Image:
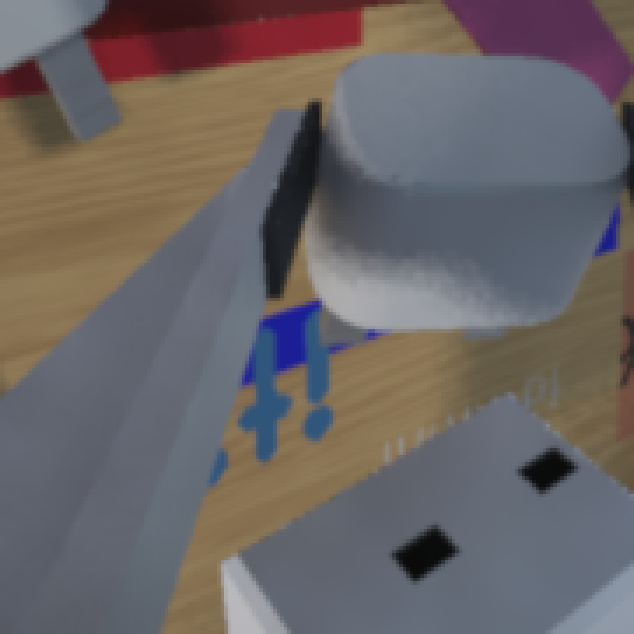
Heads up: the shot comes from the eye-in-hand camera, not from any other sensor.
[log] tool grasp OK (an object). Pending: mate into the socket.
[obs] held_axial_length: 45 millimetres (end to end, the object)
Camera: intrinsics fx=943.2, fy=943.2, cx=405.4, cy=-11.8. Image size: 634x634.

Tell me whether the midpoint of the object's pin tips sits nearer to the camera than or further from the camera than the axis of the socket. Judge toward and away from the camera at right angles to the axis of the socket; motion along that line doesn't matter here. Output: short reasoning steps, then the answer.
Tip at (411, 332), socket at (489, 509)
Gap along the axis ≈ 13.2 mm
Pushed straight in, it lands at (413, 403)
Its miss has a component of 104.9 px further from the camera
Scale that way ≈ 5.34 px/mm
Offset = 104.9 / 5.34 = 19.6 mm
Final answer: Further
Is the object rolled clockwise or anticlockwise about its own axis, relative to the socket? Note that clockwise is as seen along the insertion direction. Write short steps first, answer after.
Across its tip, its midline runs from (319, 336) to (498, 328)
Matched to the socket, that would run from (332, 371) to (482, 297)
So it's rolled about 24° clockwise
Final answer: Clockwise
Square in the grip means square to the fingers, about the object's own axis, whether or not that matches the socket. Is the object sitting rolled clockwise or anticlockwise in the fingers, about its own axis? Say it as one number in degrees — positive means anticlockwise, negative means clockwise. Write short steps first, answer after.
Across its tip, its midline runs from (319, 336) to (498, 328)
Square in the fingers, that would run from (319, 315) to (502, 348)
So it's rolled about 14° anticlockwise
Final answer: 14
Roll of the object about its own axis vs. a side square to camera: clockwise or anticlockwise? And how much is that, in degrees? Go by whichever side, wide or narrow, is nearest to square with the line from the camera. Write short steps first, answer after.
Across its tip, its midline runs from (319, 336) to (498, 328)
Square to the camera, that would run from (324, 298) to (500, 367)
So it's rolled about 28° anticlockwise
Final answer: Anticlockwise, 28°
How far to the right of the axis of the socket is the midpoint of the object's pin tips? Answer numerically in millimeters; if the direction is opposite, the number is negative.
-10.9
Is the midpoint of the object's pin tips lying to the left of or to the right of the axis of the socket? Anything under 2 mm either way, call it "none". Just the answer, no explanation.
Left
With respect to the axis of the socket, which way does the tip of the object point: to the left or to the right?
Left
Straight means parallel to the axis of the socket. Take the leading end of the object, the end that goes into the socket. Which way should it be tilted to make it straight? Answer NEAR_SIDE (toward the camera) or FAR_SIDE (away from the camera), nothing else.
NEAR_SIDE
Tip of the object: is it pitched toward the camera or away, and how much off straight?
Away, 16°
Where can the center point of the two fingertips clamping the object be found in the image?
(470, 129)
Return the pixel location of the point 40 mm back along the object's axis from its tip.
(477, 142)
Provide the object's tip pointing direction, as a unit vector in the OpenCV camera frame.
[-0.21, 0.81, 0.55]
